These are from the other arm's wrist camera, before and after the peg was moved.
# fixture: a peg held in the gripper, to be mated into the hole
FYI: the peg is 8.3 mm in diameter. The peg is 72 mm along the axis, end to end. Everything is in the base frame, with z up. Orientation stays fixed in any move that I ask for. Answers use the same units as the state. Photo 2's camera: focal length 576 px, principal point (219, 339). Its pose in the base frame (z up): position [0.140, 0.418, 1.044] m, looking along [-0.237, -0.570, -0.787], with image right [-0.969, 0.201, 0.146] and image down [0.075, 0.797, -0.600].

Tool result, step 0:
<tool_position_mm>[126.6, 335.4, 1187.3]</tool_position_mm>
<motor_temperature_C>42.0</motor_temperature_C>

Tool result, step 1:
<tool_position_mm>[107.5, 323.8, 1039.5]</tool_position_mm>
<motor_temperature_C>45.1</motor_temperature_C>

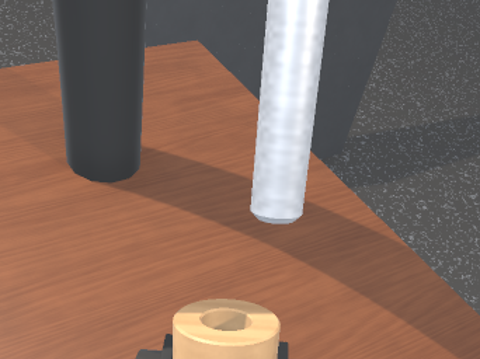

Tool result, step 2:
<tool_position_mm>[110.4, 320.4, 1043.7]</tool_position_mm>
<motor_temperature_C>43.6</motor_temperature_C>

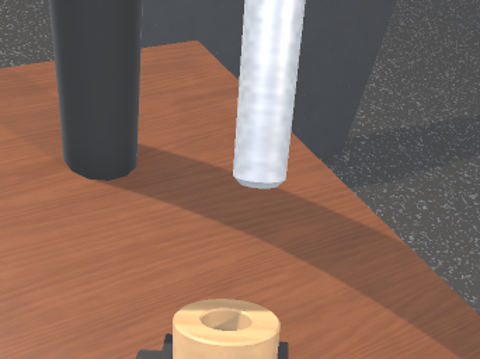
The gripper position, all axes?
[110.4, 320.4, 1043.7]

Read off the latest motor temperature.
43.6 C

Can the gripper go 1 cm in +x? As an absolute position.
[120.4, 320.4, 1043.7]
